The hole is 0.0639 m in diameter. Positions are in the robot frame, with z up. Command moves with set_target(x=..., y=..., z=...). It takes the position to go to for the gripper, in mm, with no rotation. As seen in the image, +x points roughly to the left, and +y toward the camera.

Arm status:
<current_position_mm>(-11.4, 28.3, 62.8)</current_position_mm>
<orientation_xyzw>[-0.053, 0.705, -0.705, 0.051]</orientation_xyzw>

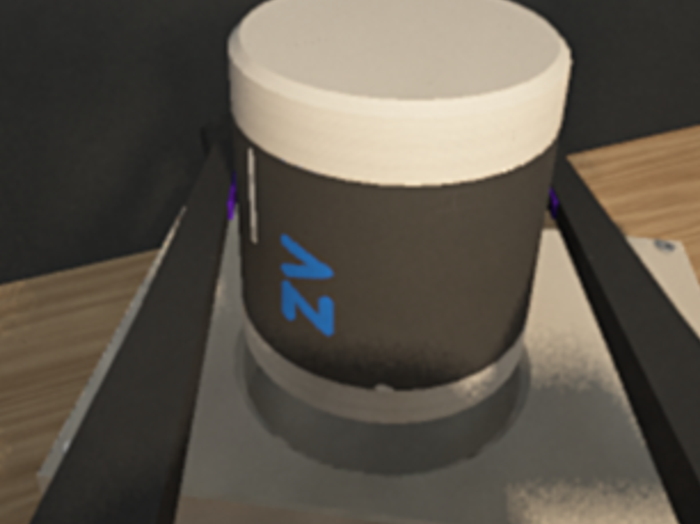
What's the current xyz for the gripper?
(-11.4, 28.3, 62.8)
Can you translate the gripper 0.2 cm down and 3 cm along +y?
set_target(x=-11.4, y=58.3, z=60.8)
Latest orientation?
[-0.053, 0.705, -0.705, 0.051]
